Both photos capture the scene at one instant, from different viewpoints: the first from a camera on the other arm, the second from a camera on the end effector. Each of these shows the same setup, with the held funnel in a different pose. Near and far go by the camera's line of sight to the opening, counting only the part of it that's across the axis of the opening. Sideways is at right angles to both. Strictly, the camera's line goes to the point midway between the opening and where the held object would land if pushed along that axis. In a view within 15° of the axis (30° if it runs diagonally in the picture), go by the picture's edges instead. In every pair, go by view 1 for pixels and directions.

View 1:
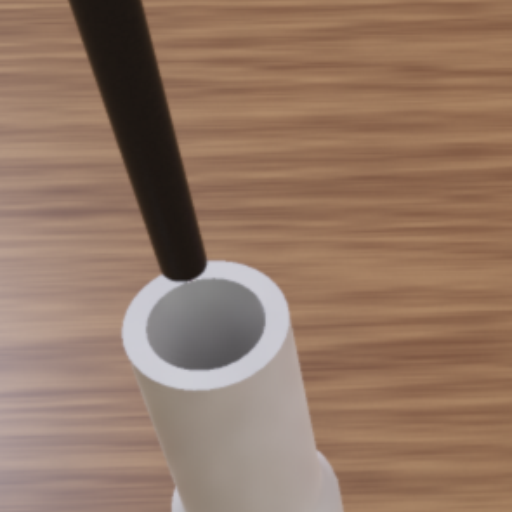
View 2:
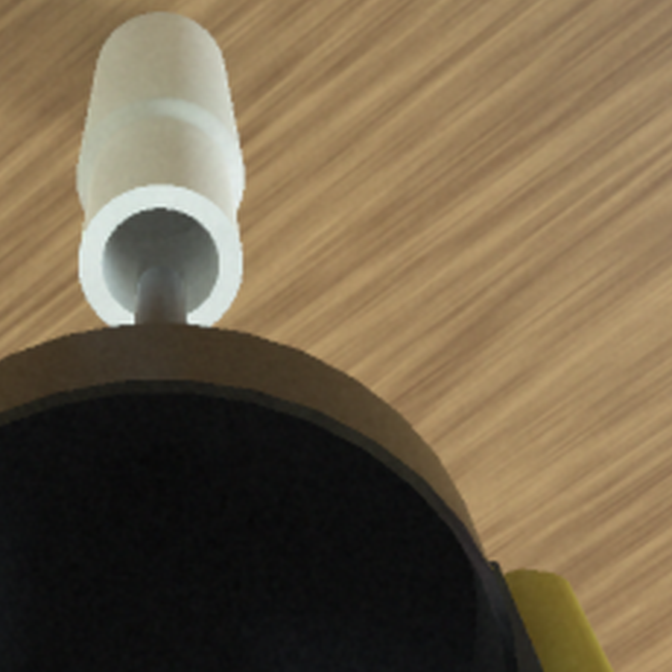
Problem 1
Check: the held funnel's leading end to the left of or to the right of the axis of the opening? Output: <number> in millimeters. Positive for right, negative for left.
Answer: -1

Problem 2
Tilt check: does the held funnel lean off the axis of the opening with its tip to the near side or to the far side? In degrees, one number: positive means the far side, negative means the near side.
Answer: 0

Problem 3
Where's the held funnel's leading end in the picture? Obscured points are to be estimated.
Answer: x=183, y=264

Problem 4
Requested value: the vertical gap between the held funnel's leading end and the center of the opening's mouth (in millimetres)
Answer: 11

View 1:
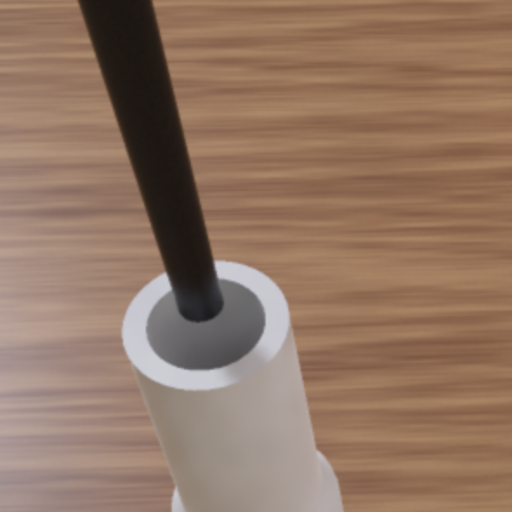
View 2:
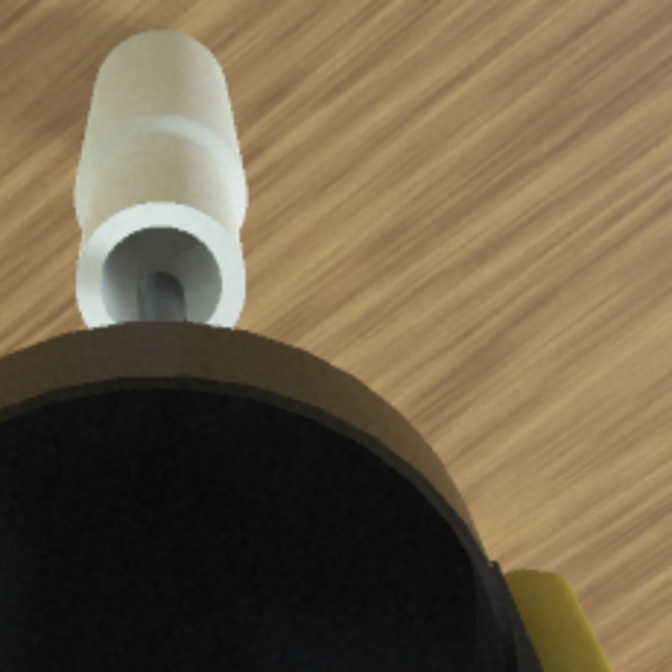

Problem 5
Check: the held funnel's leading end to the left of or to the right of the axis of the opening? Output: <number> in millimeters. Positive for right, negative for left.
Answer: 0

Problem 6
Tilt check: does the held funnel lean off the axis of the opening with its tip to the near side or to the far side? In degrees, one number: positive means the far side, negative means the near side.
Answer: 0

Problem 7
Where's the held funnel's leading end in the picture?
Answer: x=200, y=304

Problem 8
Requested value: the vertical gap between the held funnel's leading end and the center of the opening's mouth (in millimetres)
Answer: 3

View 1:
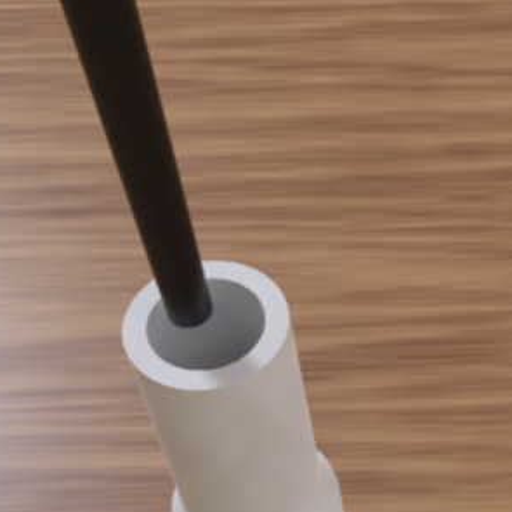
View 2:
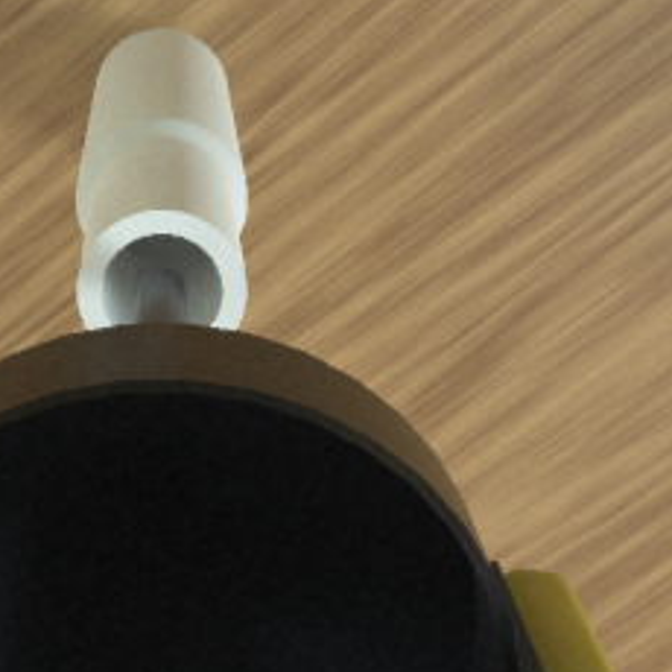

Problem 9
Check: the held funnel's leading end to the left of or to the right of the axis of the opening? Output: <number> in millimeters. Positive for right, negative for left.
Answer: -1

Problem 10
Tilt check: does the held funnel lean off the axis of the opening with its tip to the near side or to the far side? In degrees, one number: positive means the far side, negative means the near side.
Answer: 0

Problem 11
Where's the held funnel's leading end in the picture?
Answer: x=189, y=310

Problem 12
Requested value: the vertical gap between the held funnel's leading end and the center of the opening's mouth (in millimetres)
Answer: 4

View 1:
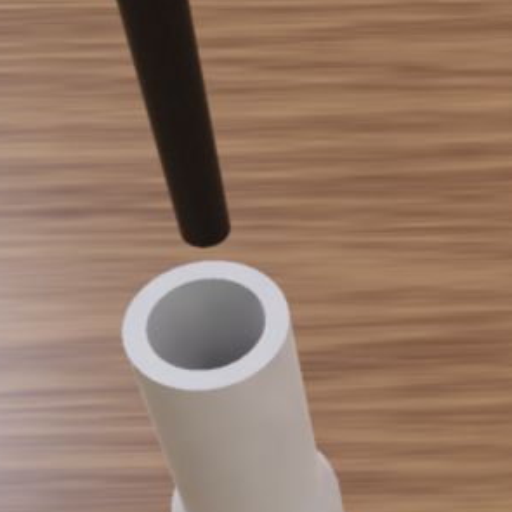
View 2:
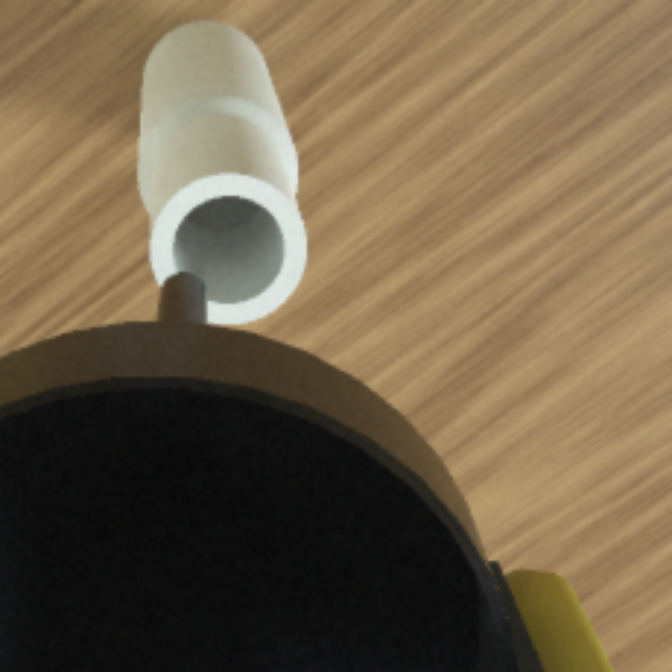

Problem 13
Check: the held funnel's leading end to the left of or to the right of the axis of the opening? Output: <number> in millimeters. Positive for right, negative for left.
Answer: 3

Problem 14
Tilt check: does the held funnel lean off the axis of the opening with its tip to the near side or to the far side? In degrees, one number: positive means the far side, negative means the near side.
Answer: 1

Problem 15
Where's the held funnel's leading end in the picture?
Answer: x=205, y=228

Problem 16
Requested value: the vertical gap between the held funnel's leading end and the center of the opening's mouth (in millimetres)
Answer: 21

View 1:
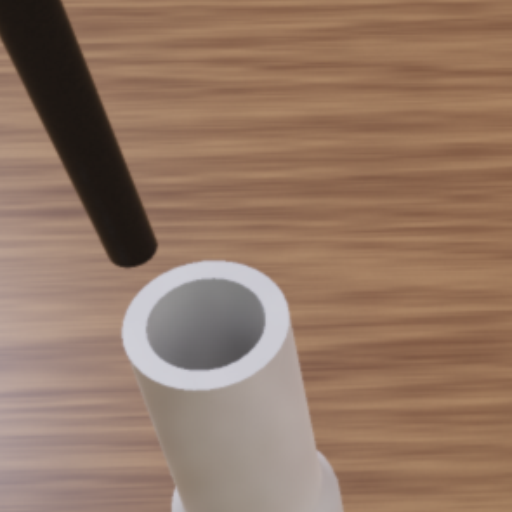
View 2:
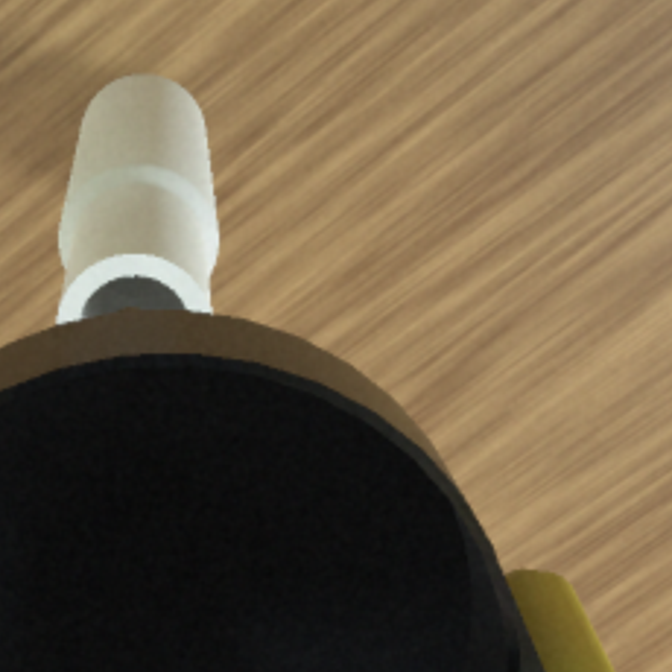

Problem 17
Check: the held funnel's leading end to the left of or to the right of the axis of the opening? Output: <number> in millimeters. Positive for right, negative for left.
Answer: -5

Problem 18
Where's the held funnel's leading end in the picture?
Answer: x=132, y=248

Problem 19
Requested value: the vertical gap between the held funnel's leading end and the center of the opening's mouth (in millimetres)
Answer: 19

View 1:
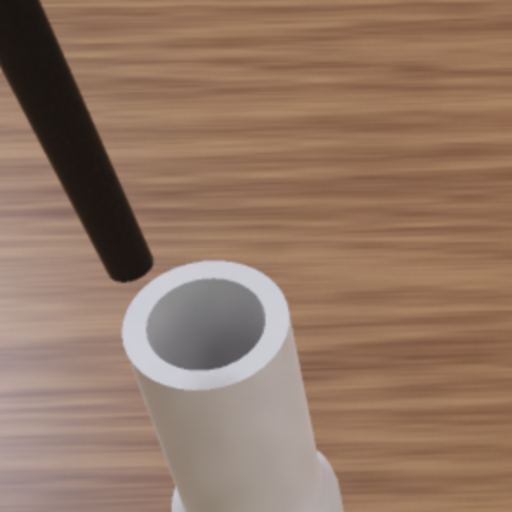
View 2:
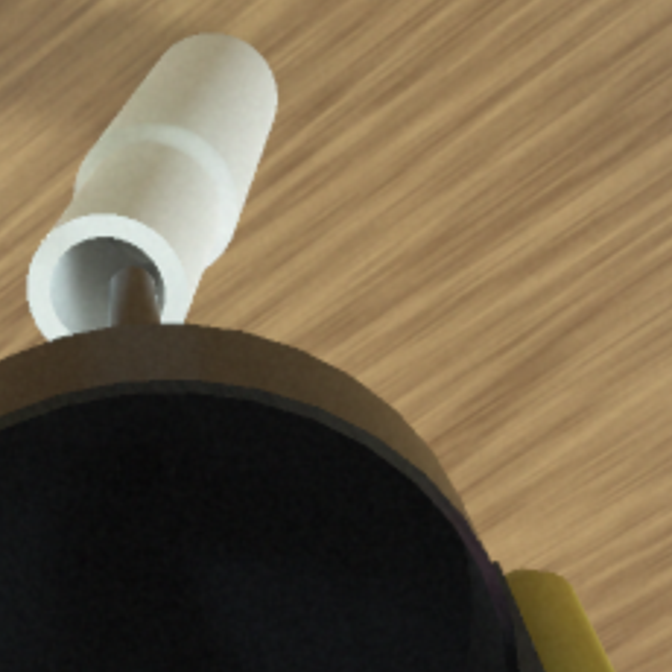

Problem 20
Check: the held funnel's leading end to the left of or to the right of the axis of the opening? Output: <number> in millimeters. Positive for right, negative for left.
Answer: -6

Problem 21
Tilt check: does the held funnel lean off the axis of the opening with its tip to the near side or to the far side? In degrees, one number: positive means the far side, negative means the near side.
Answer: -8

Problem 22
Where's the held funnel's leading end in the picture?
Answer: x=130, y=266

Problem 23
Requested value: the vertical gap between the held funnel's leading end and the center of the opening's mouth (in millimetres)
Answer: 11
